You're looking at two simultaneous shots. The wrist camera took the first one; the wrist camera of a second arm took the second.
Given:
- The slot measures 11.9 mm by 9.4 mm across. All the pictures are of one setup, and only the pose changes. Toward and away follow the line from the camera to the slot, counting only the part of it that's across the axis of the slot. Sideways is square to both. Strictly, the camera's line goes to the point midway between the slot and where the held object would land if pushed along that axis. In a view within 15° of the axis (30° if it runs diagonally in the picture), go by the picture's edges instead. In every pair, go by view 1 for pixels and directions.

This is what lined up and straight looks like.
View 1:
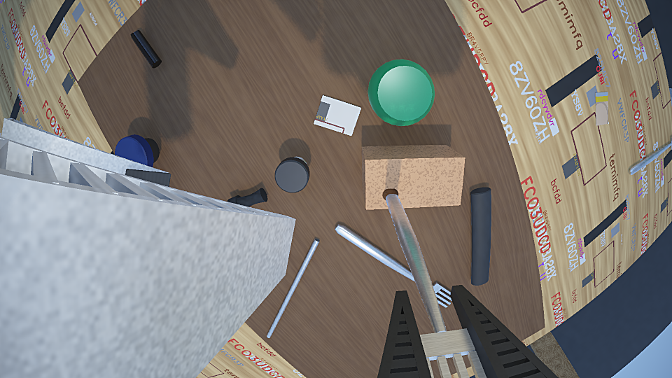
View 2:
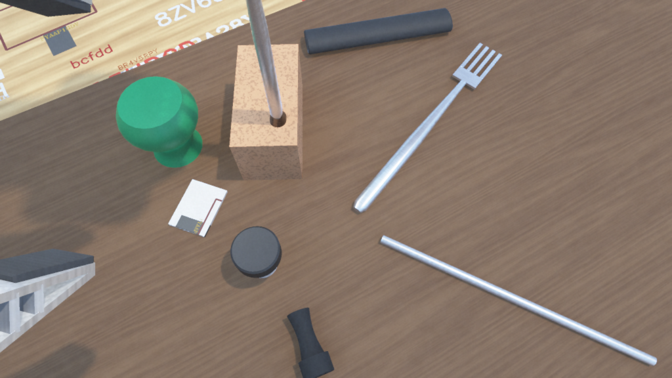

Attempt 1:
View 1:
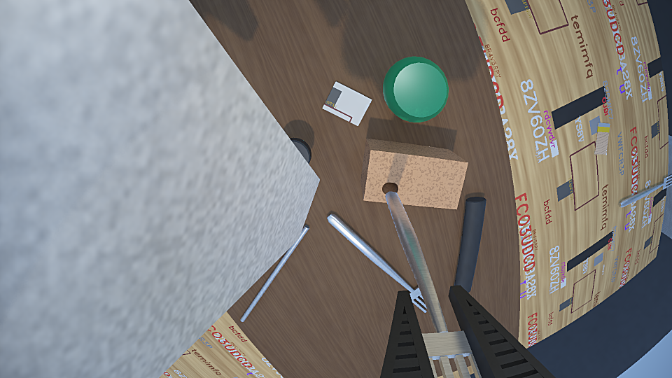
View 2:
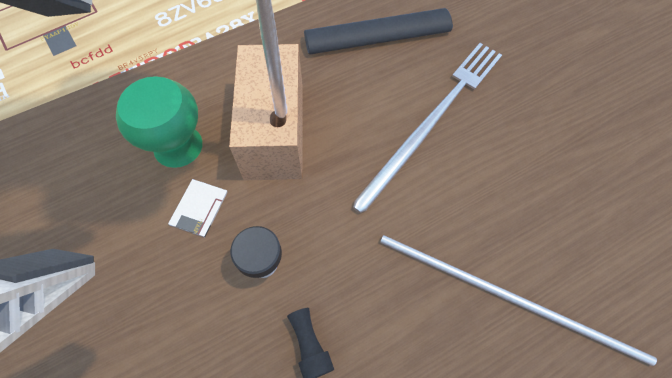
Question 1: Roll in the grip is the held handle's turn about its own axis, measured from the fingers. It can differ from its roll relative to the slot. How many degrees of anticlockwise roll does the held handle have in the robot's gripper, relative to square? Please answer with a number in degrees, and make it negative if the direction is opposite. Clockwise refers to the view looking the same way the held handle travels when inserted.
-6

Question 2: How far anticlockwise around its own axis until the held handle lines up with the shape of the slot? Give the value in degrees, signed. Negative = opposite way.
-2

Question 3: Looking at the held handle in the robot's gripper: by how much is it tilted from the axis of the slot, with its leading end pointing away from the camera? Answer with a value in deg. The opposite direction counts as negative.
-1

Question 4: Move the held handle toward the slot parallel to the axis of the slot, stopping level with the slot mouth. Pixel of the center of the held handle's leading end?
[389, 192]

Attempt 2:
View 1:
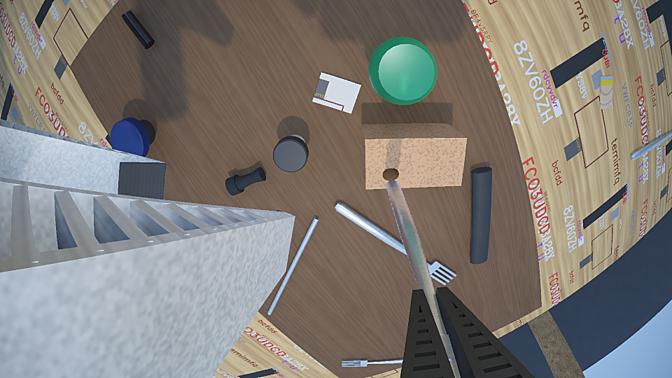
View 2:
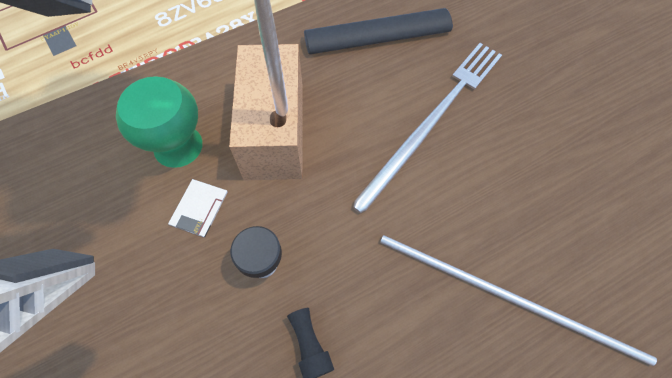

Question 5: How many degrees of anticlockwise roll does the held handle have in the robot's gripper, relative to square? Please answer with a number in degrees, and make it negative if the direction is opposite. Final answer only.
0

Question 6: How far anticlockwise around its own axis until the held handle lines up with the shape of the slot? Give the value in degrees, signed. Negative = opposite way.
0

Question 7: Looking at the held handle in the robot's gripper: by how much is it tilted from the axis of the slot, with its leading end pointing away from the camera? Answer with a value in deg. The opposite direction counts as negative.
0

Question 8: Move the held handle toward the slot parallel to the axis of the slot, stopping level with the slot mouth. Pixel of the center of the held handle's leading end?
[390, 178]

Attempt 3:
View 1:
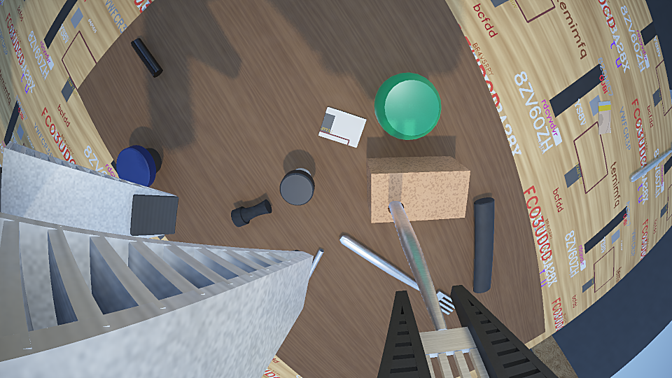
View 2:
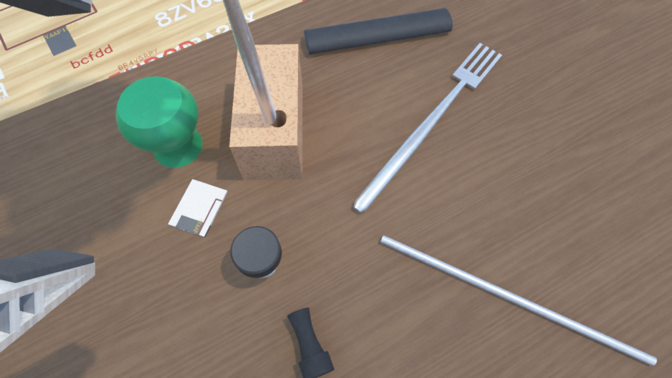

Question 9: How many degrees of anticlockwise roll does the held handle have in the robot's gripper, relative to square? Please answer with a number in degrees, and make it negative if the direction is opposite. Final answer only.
0

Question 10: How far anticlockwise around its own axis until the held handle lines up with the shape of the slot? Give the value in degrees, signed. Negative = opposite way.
0

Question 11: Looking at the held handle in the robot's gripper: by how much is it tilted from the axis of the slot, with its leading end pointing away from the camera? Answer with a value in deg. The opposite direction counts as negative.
3

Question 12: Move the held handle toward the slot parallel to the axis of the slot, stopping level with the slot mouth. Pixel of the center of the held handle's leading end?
[394, 203]

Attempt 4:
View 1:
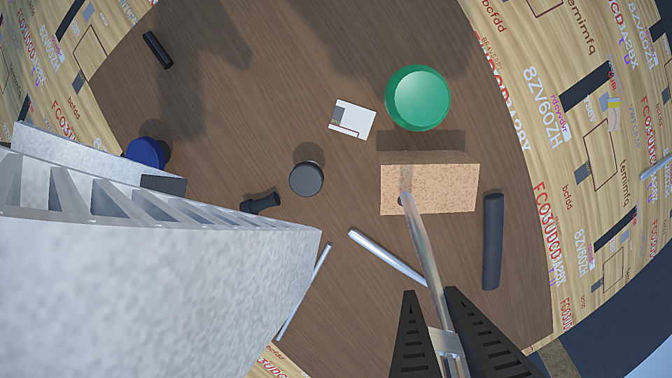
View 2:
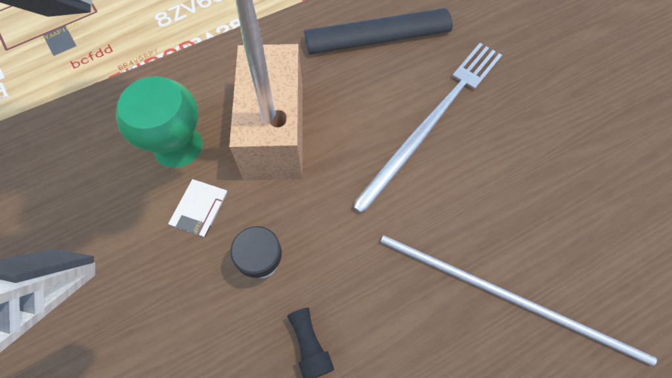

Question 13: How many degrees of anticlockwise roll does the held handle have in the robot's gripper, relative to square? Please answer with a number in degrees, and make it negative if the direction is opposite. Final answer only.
-25

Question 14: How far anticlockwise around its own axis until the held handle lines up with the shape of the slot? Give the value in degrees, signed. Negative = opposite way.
25

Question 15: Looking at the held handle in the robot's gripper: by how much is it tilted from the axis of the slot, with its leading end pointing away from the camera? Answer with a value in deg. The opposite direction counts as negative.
0

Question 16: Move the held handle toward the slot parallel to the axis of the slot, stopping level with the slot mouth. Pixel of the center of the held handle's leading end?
[405, 193]

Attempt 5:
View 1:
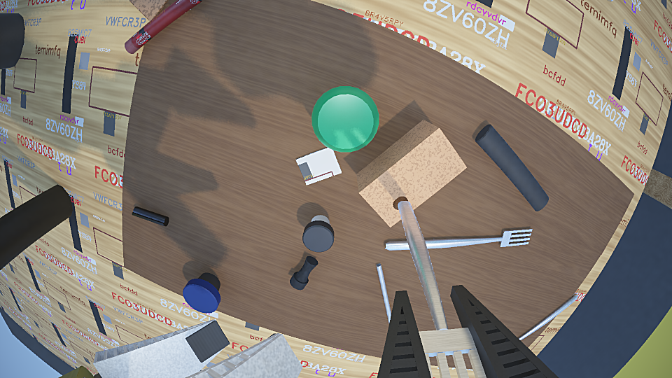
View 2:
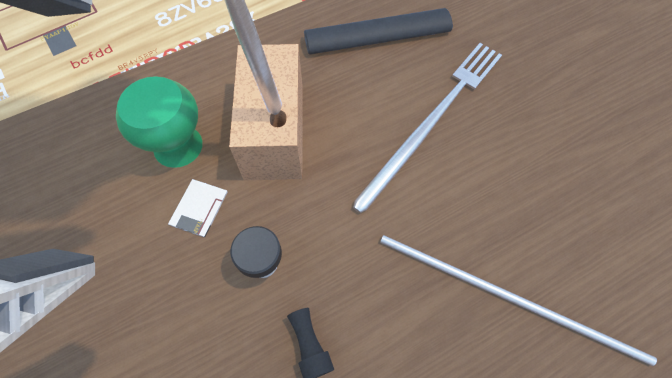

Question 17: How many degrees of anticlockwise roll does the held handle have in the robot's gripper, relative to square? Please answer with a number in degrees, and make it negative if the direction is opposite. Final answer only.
0

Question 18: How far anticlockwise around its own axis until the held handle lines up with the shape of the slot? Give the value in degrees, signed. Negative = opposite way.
39

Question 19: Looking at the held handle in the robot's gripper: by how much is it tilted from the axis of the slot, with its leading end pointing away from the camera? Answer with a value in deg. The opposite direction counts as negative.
5

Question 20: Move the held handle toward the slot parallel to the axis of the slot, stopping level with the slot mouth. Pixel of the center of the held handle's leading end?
[402, 200]
